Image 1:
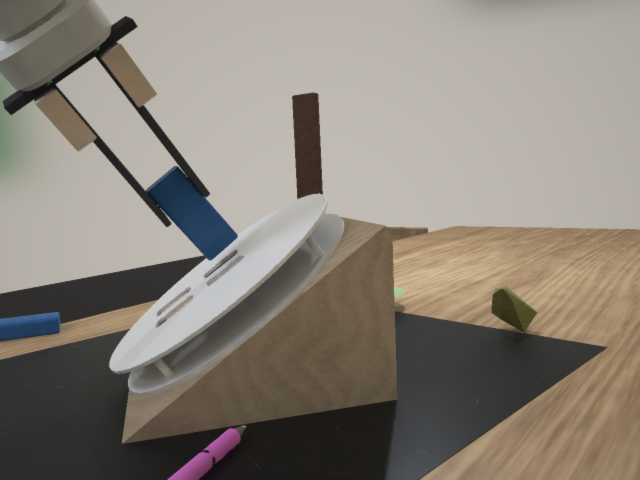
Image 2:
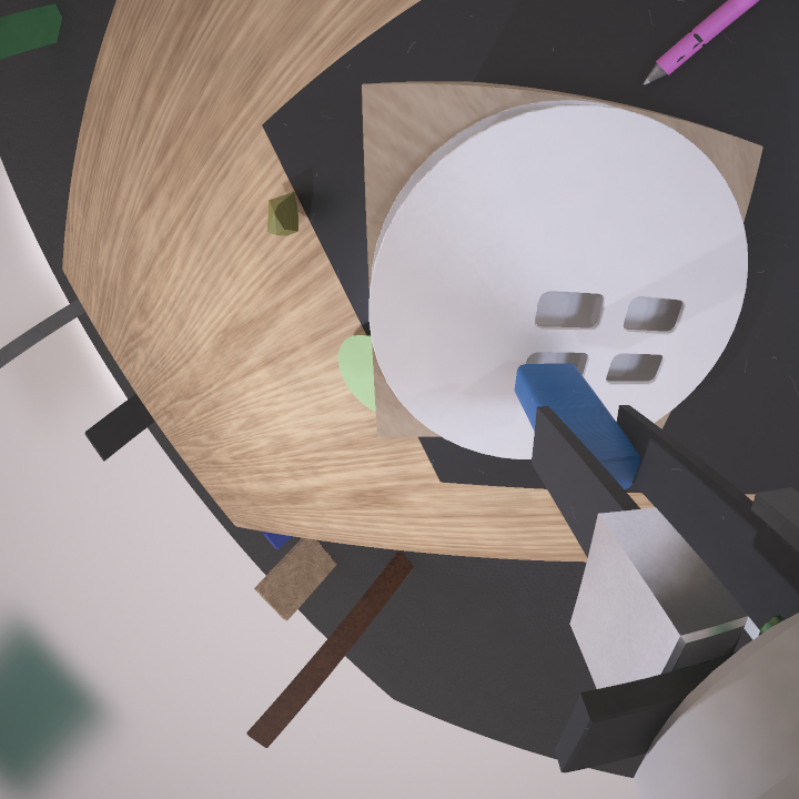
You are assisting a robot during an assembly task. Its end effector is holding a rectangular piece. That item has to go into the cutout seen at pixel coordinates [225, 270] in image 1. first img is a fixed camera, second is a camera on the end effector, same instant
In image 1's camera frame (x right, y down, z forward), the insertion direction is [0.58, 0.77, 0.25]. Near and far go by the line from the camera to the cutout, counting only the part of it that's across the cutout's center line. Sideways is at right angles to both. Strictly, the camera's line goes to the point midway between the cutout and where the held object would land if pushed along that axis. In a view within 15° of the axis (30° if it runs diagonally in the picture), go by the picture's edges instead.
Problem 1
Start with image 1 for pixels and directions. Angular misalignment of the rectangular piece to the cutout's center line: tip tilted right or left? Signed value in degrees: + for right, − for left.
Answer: 2.9
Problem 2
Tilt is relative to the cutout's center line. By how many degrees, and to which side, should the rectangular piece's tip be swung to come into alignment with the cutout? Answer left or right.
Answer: 2.9 degrees, left
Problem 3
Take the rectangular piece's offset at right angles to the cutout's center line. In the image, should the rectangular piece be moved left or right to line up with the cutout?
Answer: Left
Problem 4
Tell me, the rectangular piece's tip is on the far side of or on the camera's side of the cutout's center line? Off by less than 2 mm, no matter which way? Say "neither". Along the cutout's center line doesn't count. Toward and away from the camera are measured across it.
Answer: far side
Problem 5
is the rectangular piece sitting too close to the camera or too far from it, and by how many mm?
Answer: too far from the camera, 31.2 mm
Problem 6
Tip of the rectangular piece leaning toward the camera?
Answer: No
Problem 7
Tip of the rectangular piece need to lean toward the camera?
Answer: Yes
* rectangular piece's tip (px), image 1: (222, 247)
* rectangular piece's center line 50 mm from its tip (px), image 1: (179, 199)
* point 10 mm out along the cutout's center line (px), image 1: (216, 259)
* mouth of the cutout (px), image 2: (571, 311)
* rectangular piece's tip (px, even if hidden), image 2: (544, 378)
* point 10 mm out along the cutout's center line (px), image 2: (577, 323)
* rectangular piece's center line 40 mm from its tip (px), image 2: (575, 428)
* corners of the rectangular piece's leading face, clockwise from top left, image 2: (519, 365), (573, 363), (567, 390), (515, 392)
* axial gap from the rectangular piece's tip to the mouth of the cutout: 9.6 mm
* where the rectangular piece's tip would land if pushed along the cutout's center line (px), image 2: (539, 365)
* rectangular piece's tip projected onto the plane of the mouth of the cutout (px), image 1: (230, 256)
